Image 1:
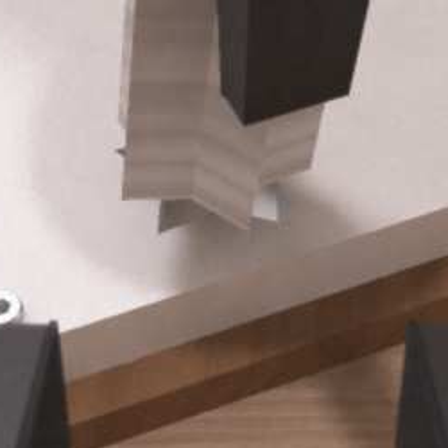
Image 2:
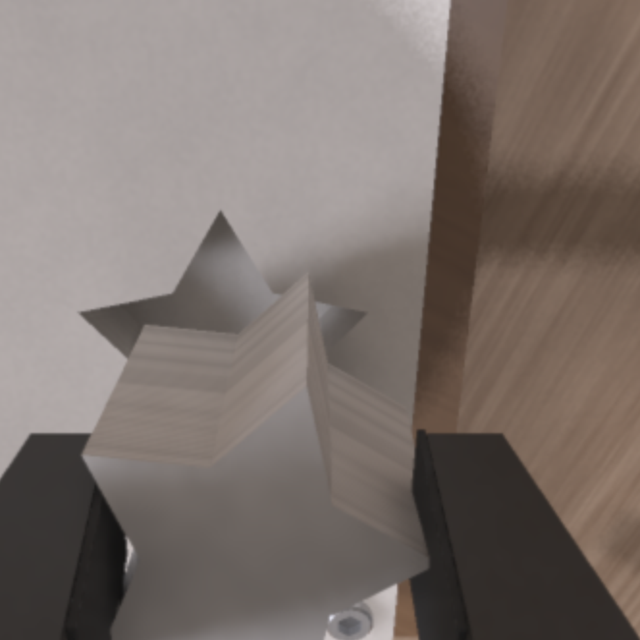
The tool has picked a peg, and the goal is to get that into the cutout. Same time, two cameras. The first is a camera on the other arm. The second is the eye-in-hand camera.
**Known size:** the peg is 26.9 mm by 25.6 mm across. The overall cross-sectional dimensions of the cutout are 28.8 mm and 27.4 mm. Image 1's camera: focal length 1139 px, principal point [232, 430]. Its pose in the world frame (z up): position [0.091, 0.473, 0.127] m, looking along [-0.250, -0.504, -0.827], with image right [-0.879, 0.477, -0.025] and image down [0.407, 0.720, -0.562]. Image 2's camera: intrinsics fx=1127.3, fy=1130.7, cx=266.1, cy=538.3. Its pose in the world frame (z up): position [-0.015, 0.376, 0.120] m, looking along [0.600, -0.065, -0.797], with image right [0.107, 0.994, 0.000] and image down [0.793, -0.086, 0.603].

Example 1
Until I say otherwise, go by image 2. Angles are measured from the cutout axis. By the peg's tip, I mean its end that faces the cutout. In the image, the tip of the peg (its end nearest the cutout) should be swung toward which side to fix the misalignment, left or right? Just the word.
left
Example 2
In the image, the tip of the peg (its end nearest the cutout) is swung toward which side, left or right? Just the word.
right
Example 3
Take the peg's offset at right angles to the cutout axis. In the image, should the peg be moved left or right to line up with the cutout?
Left
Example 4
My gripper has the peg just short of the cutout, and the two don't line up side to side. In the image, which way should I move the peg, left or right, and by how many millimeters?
Left, 4.2 mm
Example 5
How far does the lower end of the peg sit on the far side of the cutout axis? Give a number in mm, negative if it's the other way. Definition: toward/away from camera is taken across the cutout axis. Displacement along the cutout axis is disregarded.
+3.0
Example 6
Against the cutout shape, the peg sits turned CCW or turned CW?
CW
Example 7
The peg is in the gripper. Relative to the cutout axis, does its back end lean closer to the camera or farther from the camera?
Closer
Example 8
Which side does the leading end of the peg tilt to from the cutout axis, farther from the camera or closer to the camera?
Farther
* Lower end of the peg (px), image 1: [205, 164]
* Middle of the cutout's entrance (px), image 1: [218, 165]
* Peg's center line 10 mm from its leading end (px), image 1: [214, 99]
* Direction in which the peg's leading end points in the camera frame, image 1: [-0.13, 0.64, 0.76]
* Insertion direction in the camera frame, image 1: [0.03, 0.56, 0.83]
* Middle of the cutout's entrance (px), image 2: [224, 355]
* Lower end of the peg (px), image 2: [263, 407]
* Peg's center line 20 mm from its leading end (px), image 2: [254, 488]
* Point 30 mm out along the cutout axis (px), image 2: [212, 532]
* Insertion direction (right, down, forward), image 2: [0.00, -0.60, 0.80]
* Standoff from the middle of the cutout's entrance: 4.9 mm
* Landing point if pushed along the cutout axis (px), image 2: [263, 382]
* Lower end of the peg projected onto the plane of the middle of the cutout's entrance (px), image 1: [207, 191]
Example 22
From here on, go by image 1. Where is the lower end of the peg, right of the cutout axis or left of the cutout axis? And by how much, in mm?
1.6 mm left
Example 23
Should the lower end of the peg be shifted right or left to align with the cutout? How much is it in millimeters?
1.6 mm right
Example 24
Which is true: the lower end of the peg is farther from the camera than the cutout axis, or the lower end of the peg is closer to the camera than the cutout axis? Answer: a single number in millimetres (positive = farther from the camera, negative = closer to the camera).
-4.9
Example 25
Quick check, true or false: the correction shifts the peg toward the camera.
False
